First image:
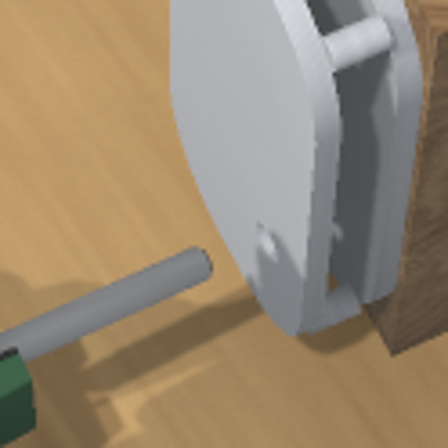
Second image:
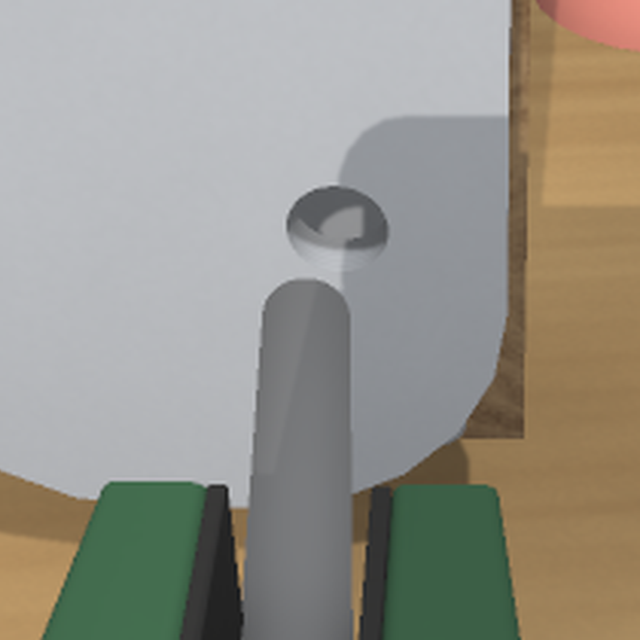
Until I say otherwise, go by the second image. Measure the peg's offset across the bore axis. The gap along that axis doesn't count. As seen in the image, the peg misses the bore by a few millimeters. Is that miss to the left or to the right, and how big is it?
To the left, 1 mm

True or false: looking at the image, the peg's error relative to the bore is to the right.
False

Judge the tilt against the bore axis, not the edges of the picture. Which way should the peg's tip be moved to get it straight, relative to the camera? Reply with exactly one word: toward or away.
toward

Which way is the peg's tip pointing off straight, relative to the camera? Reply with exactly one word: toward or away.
away

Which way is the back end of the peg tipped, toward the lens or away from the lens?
Toward the lens

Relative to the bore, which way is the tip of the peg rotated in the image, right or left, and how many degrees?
Left, 3 degrees

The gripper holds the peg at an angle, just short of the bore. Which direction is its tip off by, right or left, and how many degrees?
Left, 3 degrees

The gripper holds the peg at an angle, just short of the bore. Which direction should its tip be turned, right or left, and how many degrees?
Right, 3 degrees
